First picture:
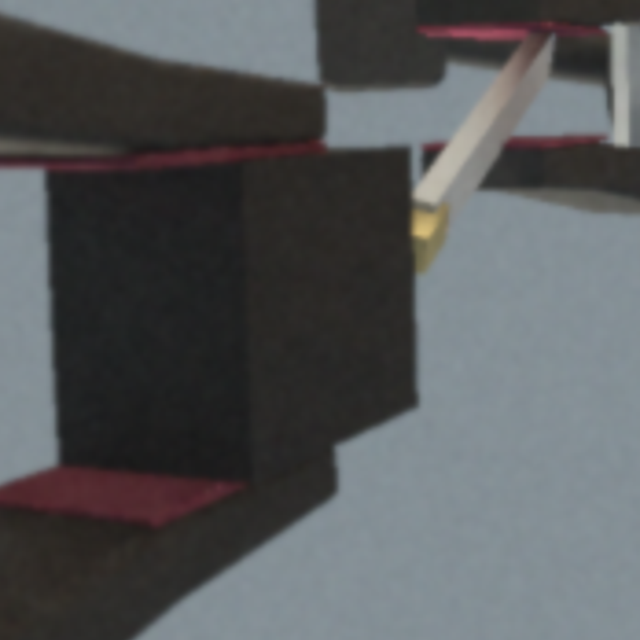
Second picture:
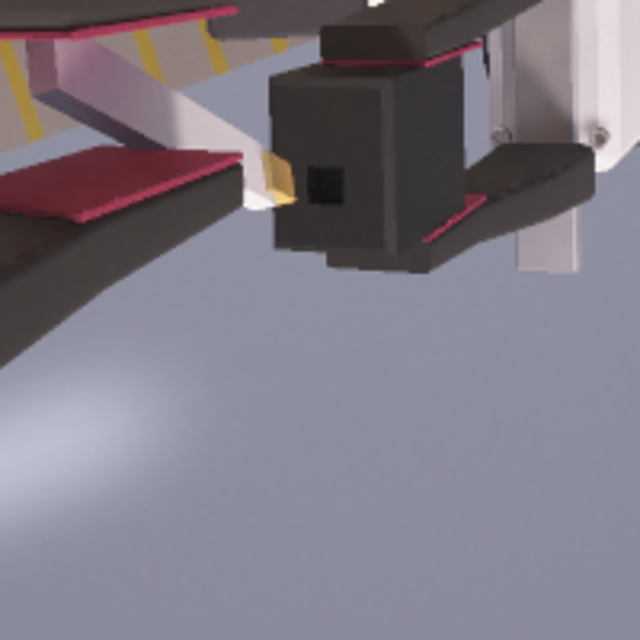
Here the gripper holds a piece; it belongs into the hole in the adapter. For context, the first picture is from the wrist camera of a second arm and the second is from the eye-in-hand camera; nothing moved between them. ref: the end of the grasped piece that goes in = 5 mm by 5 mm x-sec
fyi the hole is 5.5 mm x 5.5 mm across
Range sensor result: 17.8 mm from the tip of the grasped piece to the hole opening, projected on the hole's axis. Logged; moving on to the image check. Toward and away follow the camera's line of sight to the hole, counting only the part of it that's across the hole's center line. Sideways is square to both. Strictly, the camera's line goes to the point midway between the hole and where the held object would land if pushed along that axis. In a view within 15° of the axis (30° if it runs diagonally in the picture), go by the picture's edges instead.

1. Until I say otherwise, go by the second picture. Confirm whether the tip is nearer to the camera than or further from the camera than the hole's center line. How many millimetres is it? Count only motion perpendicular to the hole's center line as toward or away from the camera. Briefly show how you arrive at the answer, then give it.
The second picture: tip at (275, 187), hole at (325, 185)
The first picture: tip at (404, 251), hole at (338, 300)
Let g be the gap along the axis, d the offset away from the second picture's camera, and s the offset downward in the second picture
s ≈ -2.8 mm
In the second picture it looks 5.8 mm out along the axis: 0.42 g + 0.91 d + 0.02 s = 5.8
In the first picture it looks -3.2 mm across the axis (down is positive): 0.67 d + 0.74 s = -3.2
Solving: g = 17.6 mm, d = -1.7 mm
So: Nearer, 1.7 mm

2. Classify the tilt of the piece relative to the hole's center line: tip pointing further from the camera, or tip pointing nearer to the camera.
Further

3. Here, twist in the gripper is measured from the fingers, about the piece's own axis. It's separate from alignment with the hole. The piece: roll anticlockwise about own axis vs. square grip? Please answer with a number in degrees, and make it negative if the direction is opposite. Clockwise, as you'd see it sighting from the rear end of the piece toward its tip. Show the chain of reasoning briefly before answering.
Across its tip, its midline runs from (272, 168) to (278, 205)
Square in the fingers, that would run from (277, 168) to (273, 206)
So it's rolled about 16° anticlockwise
So: +16

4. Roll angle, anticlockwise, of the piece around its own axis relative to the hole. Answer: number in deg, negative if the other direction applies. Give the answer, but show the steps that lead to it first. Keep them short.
Across its tip, its midline runs from (272, 168) to (278, 205)
Matched to the hole, that would run from (277, 168) to (273, 206)
So it's rolled about 17° anticlockwise
So: +17
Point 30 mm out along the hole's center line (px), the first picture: (447, 268)
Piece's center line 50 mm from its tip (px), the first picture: (524, 77)
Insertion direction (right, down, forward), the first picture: [-0.38, 0.01, -0.93]
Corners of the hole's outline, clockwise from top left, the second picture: (307, 166), (343, 167), (344, 205), (308, 203)
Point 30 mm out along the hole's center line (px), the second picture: (233, 231)
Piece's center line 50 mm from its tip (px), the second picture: (90, 82)
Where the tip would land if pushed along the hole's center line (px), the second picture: (327, 163)
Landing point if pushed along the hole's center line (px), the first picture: (334, 267)
